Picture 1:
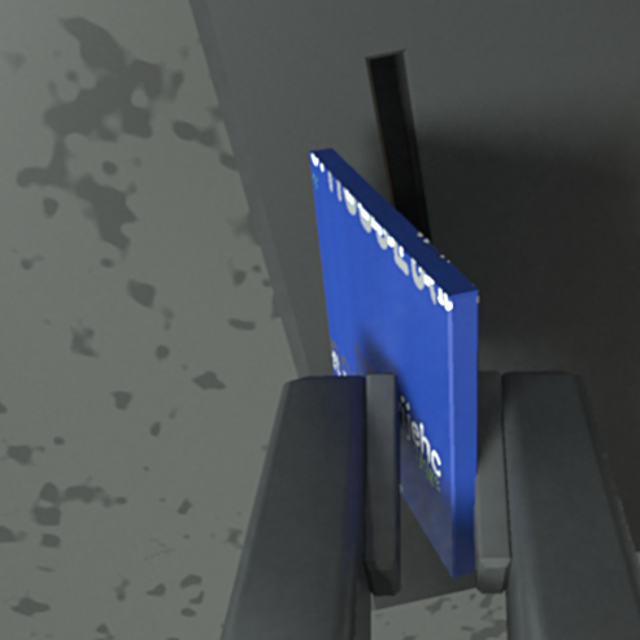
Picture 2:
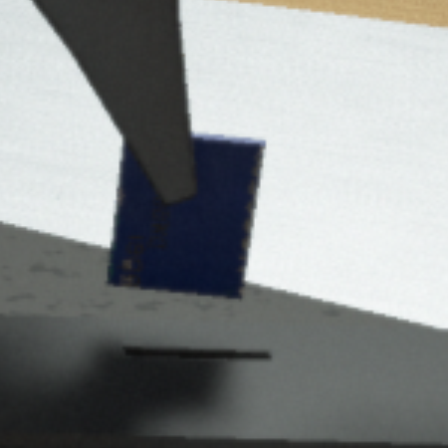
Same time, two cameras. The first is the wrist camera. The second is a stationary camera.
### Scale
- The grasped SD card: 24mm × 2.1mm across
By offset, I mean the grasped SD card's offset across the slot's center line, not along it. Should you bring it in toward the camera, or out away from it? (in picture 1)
In toward the camera
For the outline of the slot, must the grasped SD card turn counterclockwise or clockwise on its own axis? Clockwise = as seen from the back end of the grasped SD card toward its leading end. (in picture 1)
Counterclockwise
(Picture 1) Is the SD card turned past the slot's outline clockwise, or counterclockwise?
clockwise
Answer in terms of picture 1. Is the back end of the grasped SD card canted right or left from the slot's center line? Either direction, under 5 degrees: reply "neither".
Right
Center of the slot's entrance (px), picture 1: [408, 189]
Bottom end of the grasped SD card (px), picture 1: [333, 276]
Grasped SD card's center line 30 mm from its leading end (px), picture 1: [454, 437]
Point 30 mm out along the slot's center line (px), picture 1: [464, 336]
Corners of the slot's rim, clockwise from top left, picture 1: [369, 60], [404, 53], [440, 297], [411, 303]
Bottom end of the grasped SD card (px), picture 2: [174, 289]
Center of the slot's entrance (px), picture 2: [197, 353]
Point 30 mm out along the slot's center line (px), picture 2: [212, 191]
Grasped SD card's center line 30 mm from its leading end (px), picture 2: [193, 144]
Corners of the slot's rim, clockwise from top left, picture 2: [124, 347], [267, 351], [270, 359], [126, 355]
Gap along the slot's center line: 8 mm
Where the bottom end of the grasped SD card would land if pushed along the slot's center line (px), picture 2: [170, 331]
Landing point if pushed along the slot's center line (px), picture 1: [327, 241]
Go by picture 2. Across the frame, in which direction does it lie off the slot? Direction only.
left
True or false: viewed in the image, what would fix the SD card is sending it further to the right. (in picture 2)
True
